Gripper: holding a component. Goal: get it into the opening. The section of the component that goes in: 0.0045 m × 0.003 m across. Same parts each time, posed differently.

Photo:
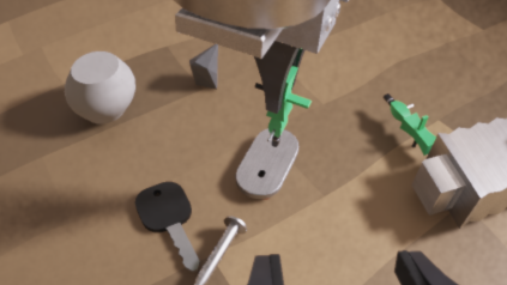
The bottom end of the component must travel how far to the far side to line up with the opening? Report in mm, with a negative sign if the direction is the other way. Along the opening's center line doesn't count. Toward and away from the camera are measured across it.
1.2
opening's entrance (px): [261, 173]
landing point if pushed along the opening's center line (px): [271, 176]
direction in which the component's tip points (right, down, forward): [-0.02, 0.64, 0.77]

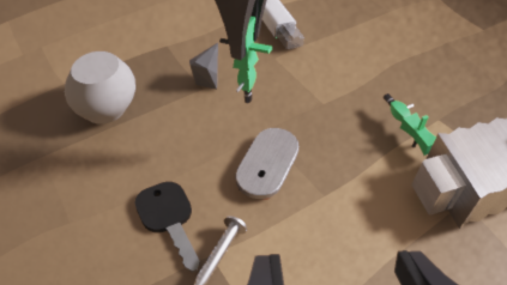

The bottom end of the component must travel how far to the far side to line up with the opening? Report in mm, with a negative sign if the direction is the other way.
-19.6
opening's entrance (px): [261, 173]
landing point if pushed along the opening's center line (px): [246, 140]
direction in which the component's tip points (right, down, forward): [0.07, 0.73, 0.68]

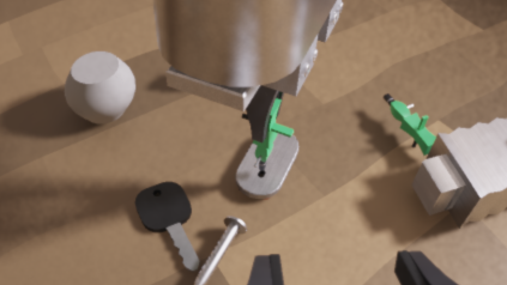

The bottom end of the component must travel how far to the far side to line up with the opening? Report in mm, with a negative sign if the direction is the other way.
0.0
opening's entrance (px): [261, 173]
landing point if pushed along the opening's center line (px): [261, 173]
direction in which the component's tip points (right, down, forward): [-0.02, 0.64, 0.77]
